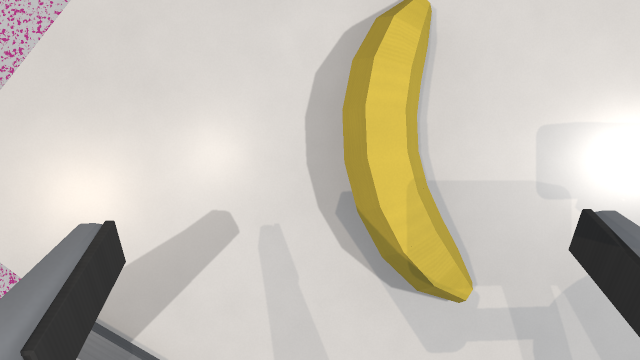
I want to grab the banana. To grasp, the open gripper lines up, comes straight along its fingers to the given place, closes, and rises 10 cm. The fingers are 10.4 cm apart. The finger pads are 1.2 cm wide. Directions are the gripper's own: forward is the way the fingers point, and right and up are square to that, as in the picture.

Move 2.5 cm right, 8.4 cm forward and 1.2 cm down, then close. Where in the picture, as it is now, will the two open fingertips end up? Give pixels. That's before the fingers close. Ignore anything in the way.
[263, 135] and [518, 130]

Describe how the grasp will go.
The fingers miss it, and close on air.
